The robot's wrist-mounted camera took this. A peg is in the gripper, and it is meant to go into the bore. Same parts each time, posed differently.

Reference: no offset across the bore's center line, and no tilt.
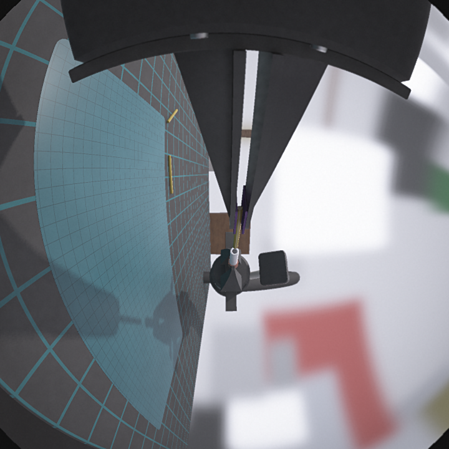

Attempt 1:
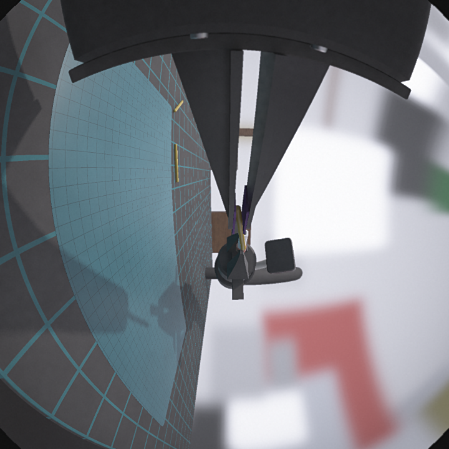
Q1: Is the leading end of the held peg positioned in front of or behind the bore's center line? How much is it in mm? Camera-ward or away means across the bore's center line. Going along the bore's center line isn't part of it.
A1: 17 mm in front
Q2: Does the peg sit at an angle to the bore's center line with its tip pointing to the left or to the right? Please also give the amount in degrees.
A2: 8.9° right
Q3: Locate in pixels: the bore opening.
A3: (243, 232)

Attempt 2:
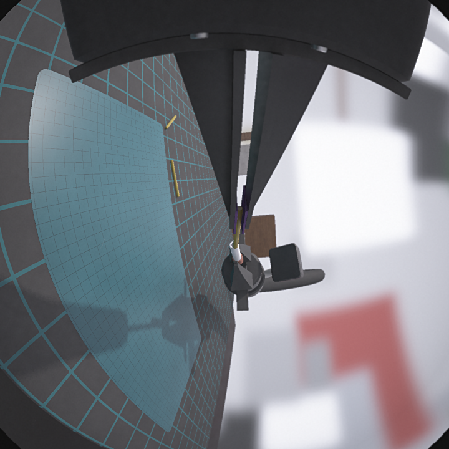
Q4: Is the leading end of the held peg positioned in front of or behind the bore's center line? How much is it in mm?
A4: 3 mm in front
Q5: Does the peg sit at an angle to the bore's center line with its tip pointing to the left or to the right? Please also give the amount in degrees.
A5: 9.0° left
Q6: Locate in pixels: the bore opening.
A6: (233, 244)

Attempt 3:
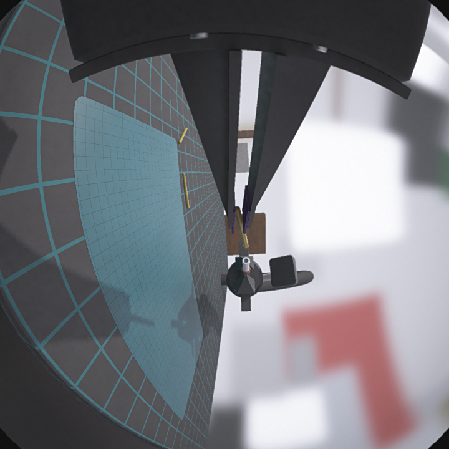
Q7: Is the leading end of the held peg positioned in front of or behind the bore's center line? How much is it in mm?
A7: 2 mm in front
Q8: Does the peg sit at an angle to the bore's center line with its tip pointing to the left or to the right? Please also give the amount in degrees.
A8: 5.8° right
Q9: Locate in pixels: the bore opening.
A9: (246, 260)

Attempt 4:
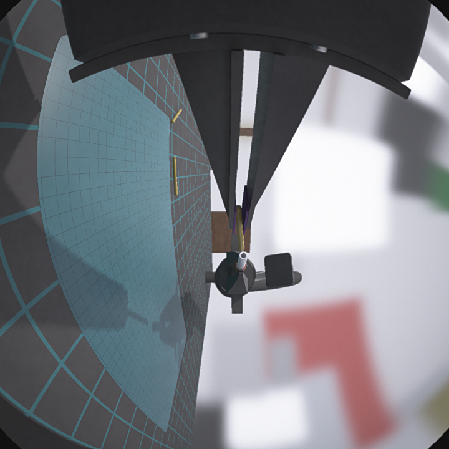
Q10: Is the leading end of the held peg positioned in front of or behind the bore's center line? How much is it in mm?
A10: 1 mm behind
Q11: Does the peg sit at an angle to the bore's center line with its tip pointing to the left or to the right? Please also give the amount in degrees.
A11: 7.6° right
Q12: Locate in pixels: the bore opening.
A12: (243, 255)

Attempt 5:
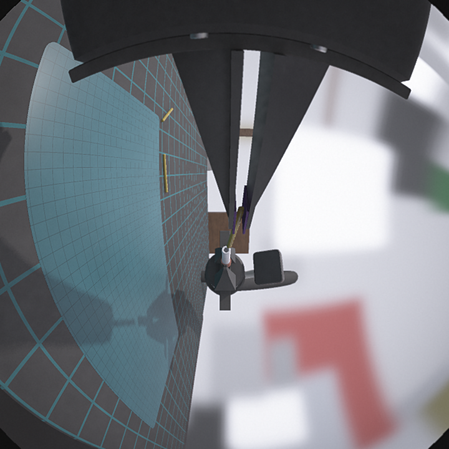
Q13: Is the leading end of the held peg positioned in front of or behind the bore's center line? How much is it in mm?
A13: 0 mm
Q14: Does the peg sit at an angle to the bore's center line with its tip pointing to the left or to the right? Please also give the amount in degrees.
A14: 6.7° left
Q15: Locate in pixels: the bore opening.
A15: (226, 249)

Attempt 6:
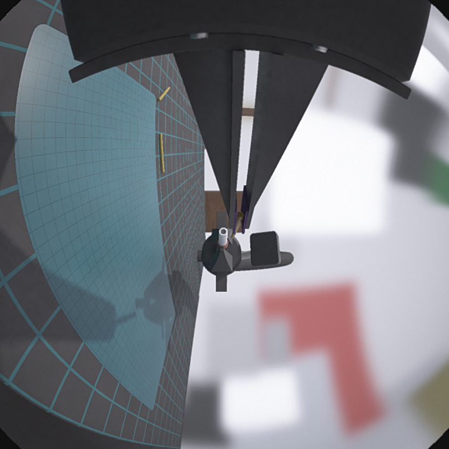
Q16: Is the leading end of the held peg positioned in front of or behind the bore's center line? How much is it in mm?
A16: 4 mm in front
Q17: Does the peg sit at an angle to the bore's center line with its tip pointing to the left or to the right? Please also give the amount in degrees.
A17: 2.3° left
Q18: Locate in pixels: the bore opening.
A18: (223, 231)

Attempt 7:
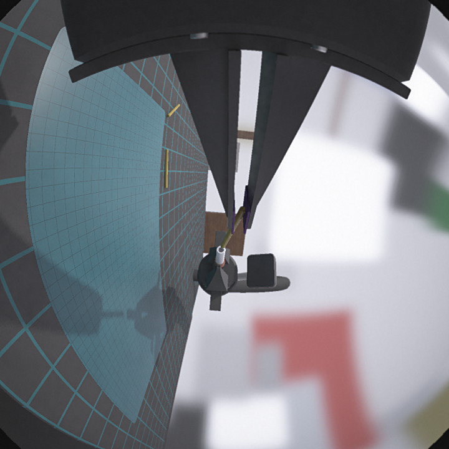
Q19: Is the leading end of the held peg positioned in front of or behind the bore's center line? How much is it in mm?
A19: 0 mm
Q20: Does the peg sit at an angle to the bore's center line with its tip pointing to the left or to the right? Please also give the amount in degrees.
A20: 9.8° left
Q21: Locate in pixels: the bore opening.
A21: (220, 249)
